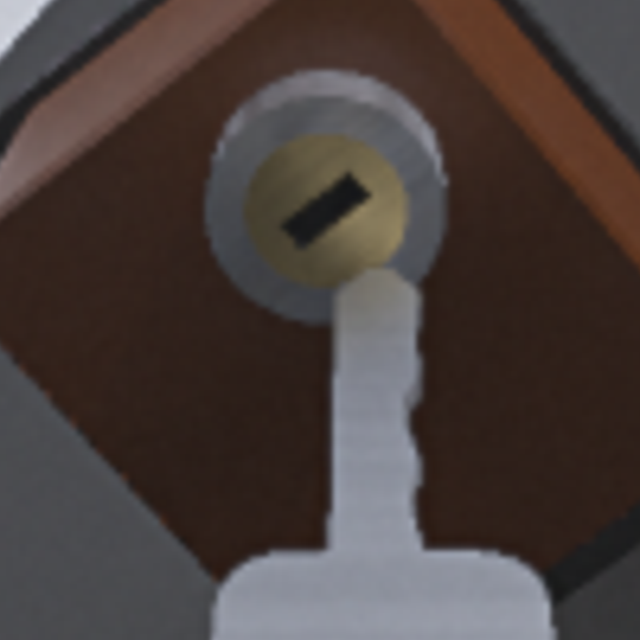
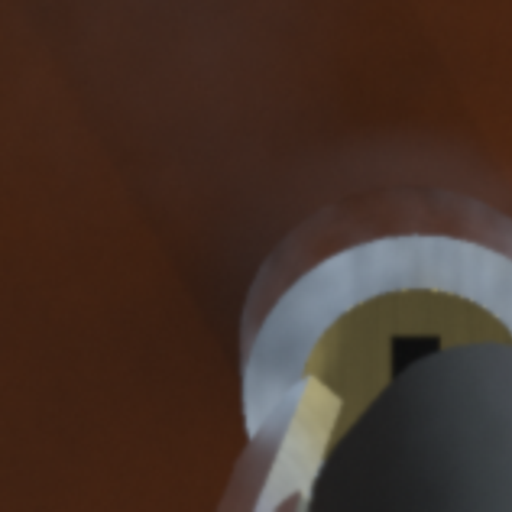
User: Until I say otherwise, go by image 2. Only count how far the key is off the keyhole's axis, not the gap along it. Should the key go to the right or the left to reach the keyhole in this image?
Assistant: The right
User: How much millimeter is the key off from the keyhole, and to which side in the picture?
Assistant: 6.4 mm to the left
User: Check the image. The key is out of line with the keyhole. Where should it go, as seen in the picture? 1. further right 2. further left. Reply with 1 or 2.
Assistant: 1
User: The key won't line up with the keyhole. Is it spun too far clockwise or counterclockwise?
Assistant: It's spun 39.2° too far clockwise.
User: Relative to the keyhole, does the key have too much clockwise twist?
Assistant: Yes.
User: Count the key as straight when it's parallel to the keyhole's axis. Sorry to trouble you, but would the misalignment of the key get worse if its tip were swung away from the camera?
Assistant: Yes
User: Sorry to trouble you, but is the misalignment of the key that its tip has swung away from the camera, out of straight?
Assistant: Yes
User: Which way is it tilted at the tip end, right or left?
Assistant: right
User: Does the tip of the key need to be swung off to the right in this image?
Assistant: No.
